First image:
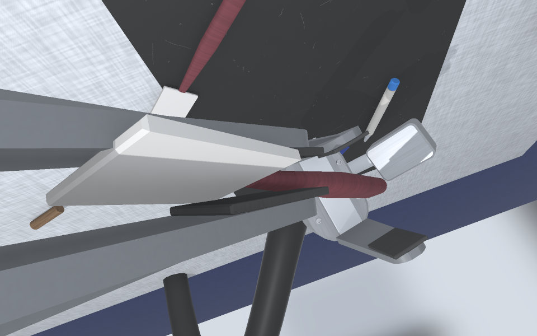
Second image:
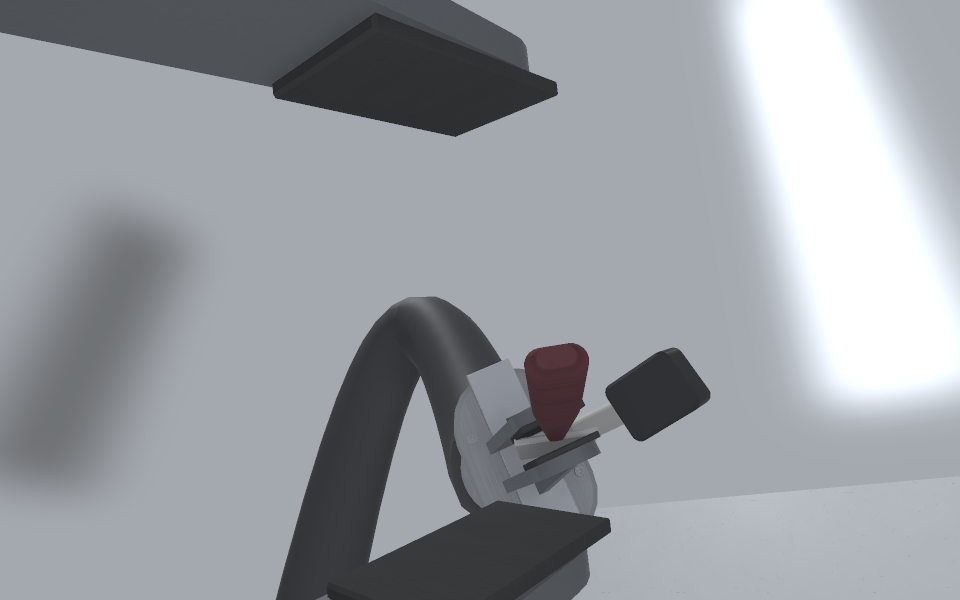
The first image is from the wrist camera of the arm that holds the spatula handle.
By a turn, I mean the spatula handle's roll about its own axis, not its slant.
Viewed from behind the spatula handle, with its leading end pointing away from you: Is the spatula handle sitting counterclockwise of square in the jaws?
Yes

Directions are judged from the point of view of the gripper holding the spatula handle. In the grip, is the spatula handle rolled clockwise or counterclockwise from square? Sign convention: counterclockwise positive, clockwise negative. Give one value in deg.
16

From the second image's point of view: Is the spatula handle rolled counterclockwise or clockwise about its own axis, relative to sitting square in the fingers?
Clockwise

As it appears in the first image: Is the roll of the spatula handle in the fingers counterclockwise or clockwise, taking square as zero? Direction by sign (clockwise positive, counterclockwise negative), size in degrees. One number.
-16
